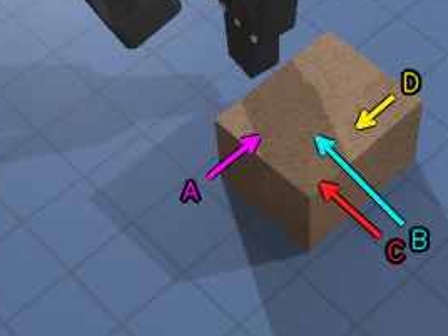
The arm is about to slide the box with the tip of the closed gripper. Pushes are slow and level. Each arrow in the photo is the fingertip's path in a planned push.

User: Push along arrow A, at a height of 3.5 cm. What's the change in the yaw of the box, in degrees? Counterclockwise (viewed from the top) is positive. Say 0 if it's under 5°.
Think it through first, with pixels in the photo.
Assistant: The push goes from (210, 175) to (256, 137).
In the photo, it goes mostly right.
The center of mass is at (319, 139). Projected to the push's height, it's at (319, 130).
The push's line passes above the center of mass.
Pushing right, above the center of mass, turns it clockwise.
Answer: -13
